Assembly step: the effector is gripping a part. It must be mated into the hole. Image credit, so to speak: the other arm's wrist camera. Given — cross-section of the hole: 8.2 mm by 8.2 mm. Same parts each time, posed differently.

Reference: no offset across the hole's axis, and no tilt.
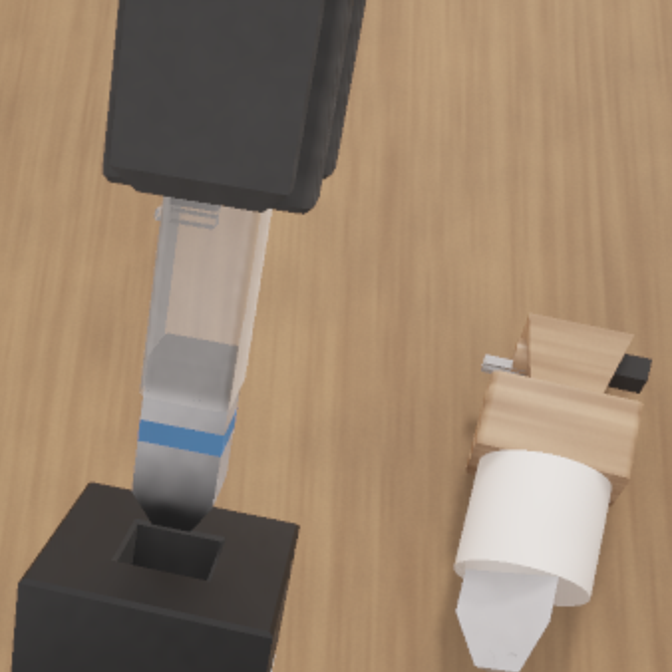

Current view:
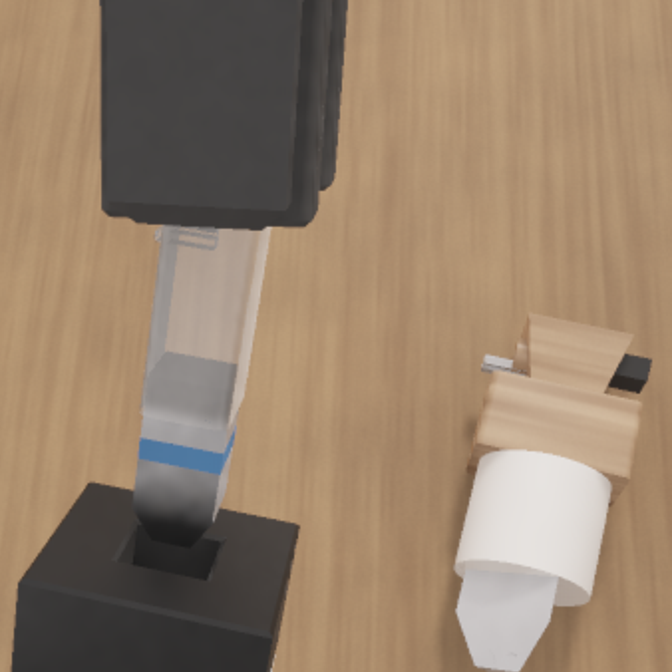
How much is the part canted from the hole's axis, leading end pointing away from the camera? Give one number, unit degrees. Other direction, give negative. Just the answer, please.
0.0

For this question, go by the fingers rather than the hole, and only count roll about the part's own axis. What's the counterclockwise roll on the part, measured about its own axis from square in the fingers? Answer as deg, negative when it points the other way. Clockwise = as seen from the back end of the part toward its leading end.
0.0

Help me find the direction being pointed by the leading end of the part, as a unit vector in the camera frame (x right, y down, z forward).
[-0.13, 0.90, 0.41]
